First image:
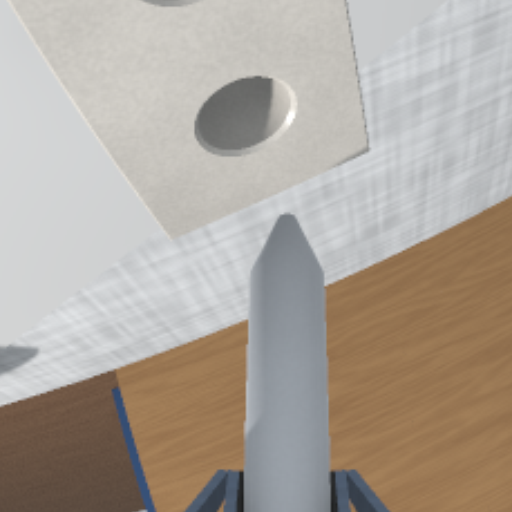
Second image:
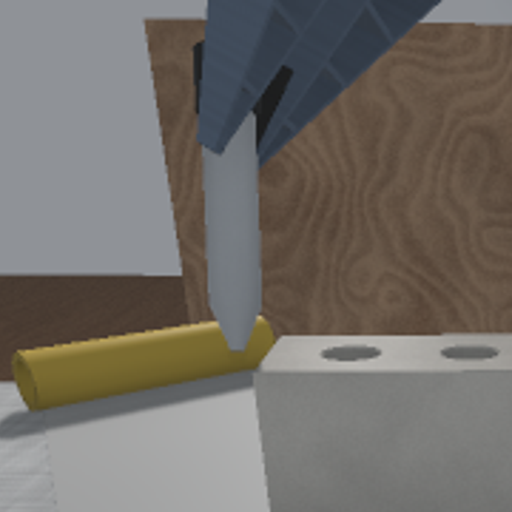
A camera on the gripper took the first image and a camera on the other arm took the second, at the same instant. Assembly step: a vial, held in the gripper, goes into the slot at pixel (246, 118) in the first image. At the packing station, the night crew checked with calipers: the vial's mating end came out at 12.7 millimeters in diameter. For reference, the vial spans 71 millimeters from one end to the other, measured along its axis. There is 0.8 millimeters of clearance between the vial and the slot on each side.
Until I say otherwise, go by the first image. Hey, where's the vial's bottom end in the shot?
[287, 218]
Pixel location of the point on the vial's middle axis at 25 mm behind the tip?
[287, 350]
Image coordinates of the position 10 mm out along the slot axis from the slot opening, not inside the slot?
[270, 168]
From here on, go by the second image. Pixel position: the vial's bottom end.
[237, 350]
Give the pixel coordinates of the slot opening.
[351, 353]
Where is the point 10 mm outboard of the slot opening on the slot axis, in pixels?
[347, 312]
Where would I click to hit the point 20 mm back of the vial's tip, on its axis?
[234, 268]
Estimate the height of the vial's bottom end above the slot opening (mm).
0.7
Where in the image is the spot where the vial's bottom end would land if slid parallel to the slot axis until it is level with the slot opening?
[237, 353]
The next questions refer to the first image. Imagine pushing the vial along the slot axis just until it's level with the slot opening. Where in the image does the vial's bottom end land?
[285, 215]
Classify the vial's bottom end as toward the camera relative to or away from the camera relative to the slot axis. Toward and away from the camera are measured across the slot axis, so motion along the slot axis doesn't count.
away
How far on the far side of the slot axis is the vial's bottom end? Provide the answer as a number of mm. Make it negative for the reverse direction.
27.9
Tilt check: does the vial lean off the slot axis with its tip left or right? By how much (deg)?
22° right
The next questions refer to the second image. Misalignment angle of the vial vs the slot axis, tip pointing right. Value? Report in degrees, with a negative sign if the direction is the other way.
-4
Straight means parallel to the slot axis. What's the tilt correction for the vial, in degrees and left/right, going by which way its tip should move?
4° right
